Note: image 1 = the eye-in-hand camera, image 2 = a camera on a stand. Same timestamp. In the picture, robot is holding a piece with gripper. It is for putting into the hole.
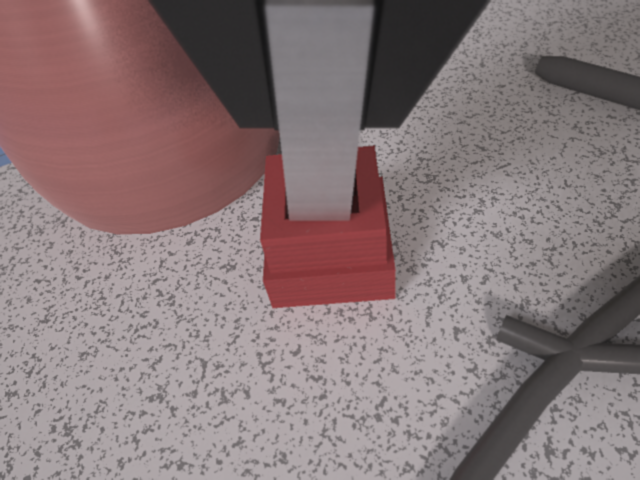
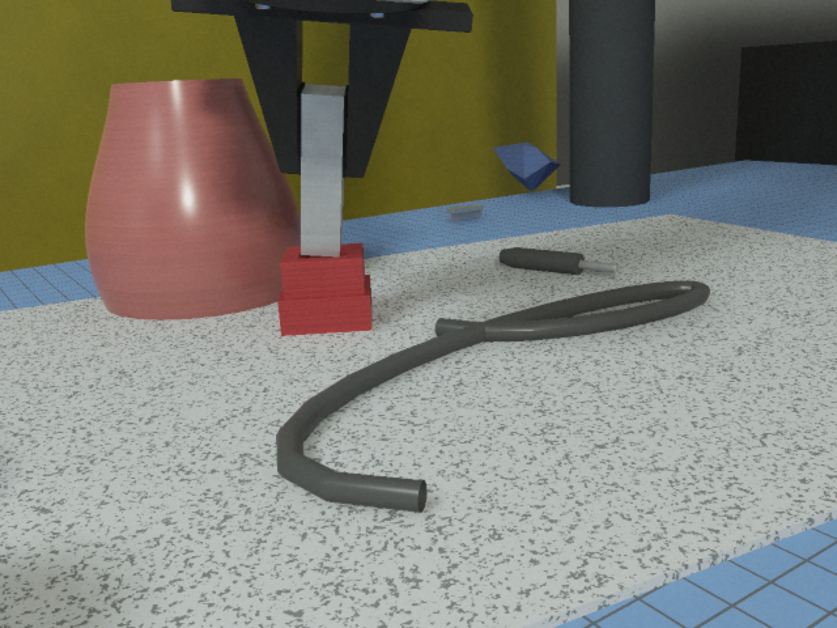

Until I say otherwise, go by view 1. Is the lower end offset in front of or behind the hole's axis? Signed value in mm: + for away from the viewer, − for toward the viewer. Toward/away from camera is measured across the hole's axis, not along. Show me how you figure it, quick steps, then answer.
View 1: lower end at (319, 195), hole at (321, 189)
View 2: lower end at (321, 248), hole at (323, 252)
Let g be the gap along the axis, d the offset away from view 1's camera, and s the offset to the right in view 1
s ≈ -0.6 mm
In view 1 it looks -1.3 mm out along the axis: 0.71 g + 0.7 d = -1.3
In view 2 it looks 1.6 mm out along the axis: 0.98 g + 0.19 d = 1.6
Solving: g = 2.5 mm, d = -4.4 mm
Final answer: -4.4
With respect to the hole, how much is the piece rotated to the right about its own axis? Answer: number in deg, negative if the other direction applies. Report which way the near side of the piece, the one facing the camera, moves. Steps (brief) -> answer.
Across its lower end, its midline runs from (290, 195) to (348, 195)
Matched to the hole, that would run from (290, 195) to (348, 194)
So it's rolled about 2° to the left
Final answer: -2
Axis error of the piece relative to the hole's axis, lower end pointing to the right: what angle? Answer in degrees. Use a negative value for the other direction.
-5
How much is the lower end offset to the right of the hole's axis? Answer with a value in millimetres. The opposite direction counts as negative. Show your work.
Lower end at (319, 195), hole at (321, 189)
Gap along the axis ≈ 2.5 mm
Pushed straight in, it lands at (320, 202)
Its miss has a component of 2.4 px to the left
Scale that way ≈ 4.05 px/mm
Offset = 2.4 / 4.05 = 0.6 mm
Final answer: -0.6
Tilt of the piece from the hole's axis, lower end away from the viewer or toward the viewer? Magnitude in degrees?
14° away
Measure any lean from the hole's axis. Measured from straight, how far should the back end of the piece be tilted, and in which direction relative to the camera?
14°, away from the camera
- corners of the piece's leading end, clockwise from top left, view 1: (291, 170), (348, 170), (349, 220), (289, 220)
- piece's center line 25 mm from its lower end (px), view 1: (319, 128)
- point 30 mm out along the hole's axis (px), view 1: (304, 85)
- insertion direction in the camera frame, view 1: [0.11, 0.63, 0.77]
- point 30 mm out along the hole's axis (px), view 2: (316, 172)
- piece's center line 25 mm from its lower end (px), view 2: (322, 184)
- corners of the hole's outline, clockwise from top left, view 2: (301, 249), (348, 246), (346, 255), (297, 258)
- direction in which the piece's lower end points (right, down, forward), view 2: [-0.07, 0.88, 0.48]
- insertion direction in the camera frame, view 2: [0.05, 0.96, 0.27]
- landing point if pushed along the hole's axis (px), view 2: (322, 254)
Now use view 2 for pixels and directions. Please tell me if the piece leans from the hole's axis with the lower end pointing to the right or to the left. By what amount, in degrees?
5° left
